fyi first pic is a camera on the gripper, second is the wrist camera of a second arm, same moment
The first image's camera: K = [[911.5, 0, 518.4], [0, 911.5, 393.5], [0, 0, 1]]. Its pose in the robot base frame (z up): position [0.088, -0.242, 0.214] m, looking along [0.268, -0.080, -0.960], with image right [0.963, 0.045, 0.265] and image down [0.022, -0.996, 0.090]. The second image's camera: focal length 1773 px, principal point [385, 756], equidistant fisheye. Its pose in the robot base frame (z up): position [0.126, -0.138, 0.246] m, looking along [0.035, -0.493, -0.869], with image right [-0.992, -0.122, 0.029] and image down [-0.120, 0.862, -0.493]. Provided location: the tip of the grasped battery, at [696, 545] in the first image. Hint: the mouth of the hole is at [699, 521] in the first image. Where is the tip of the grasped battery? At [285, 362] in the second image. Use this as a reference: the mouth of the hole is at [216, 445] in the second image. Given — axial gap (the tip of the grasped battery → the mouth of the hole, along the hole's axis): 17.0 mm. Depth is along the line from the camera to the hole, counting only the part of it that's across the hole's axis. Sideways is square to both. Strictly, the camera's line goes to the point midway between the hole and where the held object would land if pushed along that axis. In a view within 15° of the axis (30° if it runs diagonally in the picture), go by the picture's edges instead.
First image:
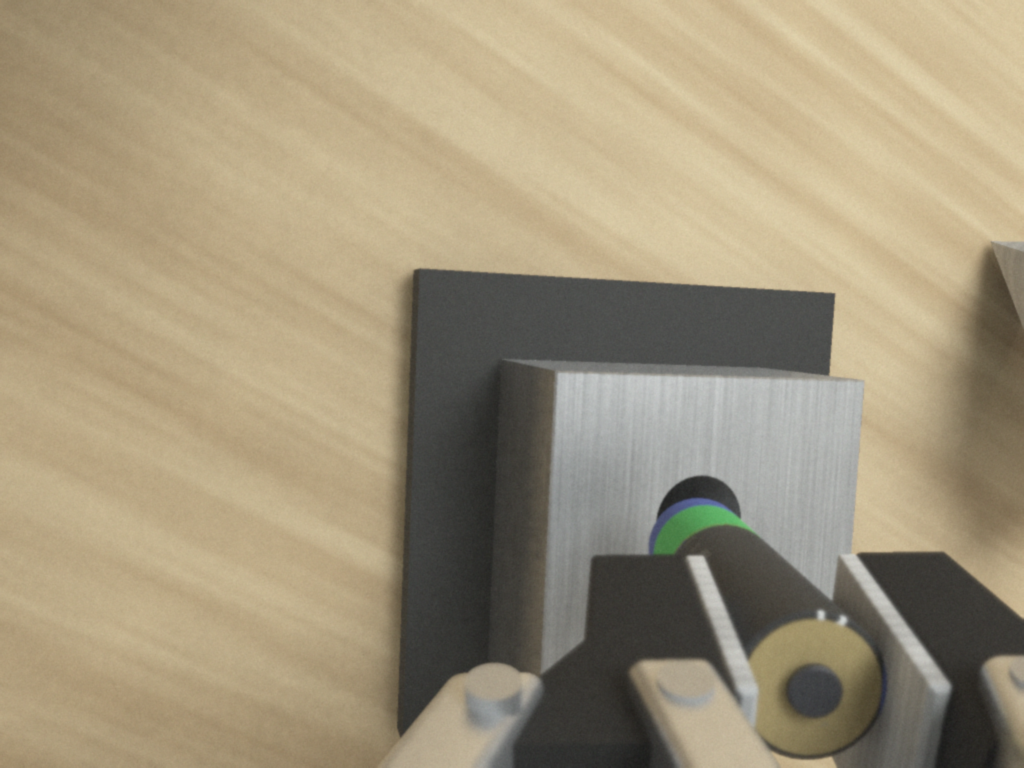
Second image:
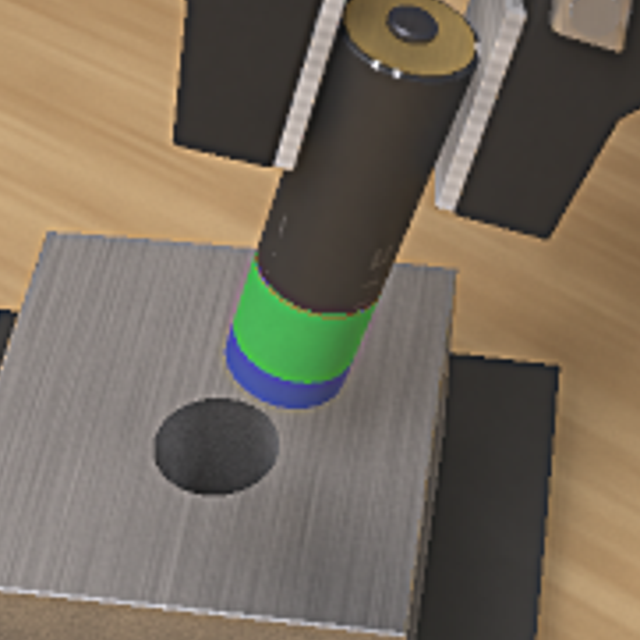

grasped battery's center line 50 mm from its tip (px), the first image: [811, 687]
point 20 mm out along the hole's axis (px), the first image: [761, 552]
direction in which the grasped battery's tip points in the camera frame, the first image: [-0.02, -0.09, 1.00]
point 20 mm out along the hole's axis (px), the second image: [208, 334]
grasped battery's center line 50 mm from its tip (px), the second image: [410, 29]
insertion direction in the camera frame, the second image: [-0.03, 0.49, 0.87]
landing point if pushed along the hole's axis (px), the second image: [287, 455]
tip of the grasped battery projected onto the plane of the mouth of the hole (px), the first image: [649, 519]

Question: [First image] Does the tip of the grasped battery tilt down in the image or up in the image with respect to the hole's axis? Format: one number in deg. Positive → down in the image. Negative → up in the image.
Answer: -7

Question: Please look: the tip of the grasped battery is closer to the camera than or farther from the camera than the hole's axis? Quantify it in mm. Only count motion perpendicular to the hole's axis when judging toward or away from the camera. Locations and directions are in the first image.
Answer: closer, 8 mm

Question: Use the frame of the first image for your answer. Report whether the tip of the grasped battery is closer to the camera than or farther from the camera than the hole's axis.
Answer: closer

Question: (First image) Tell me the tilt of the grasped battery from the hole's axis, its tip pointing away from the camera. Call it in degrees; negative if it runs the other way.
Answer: 13

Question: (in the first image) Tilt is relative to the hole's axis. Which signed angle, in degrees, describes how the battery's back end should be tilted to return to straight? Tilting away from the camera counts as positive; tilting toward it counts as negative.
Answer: +13°

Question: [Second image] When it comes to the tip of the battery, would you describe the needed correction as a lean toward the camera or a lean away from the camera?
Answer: Toward

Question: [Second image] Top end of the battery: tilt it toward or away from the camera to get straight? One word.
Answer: away
